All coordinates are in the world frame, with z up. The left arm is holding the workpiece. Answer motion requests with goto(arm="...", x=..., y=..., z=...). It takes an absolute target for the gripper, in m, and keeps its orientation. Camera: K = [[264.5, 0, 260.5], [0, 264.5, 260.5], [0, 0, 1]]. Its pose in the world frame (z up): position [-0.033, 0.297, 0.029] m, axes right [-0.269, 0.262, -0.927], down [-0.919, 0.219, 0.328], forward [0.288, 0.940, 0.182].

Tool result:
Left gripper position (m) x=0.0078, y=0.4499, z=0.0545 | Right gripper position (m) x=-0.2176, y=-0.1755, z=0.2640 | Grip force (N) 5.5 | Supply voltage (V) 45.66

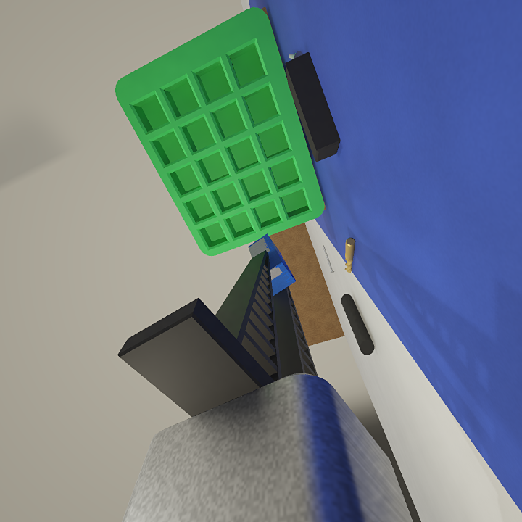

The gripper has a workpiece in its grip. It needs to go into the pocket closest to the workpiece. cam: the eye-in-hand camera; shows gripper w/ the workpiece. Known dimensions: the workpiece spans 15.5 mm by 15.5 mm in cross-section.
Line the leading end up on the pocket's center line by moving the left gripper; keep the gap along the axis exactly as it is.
goto(arm="left", x=0.0090, y=0.4489, z=0.0509)
